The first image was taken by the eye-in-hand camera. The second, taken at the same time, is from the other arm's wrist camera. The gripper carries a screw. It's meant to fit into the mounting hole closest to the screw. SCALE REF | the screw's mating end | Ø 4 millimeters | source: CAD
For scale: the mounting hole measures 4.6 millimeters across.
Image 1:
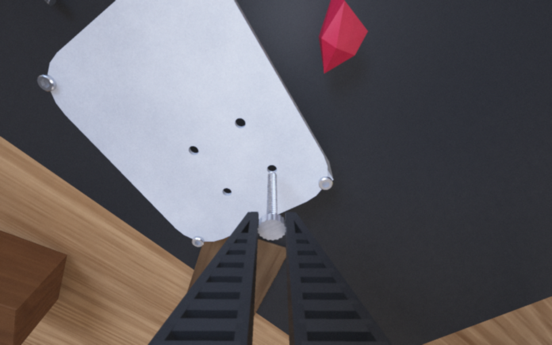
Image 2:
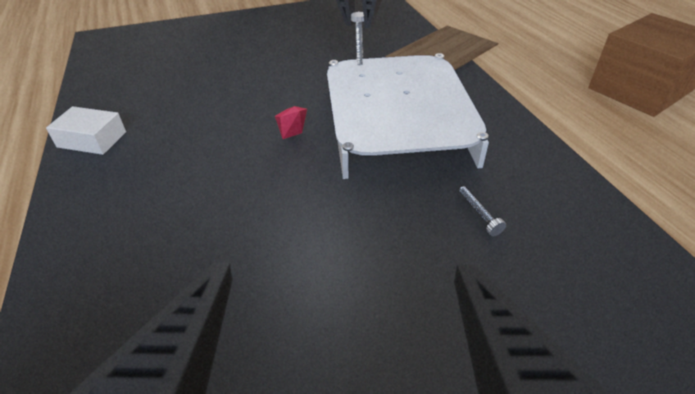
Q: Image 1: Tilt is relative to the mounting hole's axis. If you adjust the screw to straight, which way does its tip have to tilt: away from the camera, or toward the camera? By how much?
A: Away from the camera, 3 degrees
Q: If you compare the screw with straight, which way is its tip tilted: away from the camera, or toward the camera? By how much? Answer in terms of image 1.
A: Toward the camera, 3 degrees
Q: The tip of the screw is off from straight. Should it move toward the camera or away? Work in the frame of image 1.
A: away
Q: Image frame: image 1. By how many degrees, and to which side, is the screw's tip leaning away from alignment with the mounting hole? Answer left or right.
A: 4 degrees, left
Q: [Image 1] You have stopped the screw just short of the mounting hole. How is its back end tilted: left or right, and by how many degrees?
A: Right, 4°
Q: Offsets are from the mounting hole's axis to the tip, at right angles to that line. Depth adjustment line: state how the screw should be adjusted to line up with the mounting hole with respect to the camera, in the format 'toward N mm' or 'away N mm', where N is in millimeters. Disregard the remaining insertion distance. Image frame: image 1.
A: away 2.2 mm
